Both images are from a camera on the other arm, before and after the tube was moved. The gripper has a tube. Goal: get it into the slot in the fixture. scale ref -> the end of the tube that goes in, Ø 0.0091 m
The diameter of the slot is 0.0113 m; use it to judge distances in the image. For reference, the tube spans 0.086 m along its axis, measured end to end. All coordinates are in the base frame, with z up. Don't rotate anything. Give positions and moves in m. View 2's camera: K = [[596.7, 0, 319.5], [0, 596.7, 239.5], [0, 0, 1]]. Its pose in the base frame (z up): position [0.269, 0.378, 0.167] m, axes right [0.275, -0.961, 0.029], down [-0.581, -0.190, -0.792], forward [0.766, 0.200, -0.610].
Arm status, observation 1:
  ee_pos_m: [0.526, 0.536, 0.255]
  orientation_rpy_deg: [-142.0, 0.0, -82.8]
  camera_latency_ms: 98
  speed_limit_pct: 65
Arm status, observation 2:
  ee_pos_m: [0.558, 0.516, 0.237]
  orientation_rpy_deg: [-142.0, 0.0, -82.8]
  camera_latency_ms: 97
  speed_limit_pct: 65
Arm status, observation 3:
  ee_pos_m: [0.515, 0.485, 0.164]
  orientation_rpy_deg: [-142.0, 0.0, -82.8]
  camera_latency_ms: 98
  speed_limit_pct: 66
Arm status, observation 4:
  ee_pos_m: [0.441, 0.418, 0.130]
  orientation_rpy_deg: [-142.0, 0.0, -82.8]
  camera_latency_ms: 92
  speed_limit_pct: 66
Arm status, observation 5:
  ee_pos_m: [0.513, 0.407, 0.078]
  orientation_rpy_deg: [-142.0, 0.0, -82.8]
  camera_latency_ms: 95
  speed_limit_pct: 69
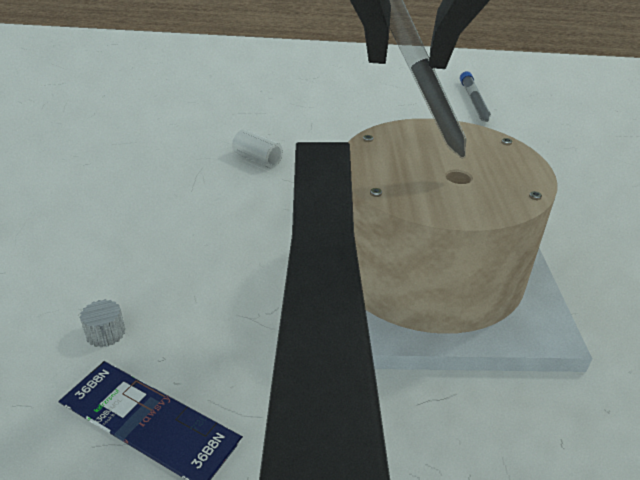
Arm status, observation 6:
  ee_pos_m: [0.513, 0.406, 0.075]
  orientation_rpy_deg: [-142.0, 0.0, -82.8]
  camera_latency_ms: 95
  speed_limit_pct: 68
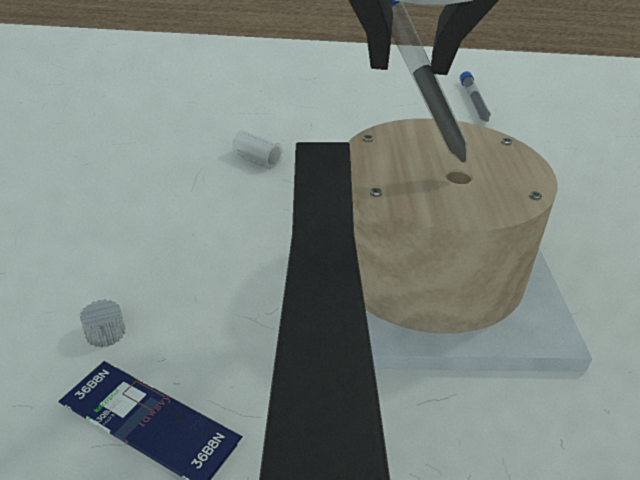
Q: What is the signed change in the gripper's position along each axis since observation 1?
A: [-0.013, -0.130, -0.180]
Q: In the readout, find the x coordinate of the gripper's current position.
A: 0.513 m
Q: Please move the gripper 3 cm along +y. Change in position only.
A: [0.000, 0.030, 0.000]
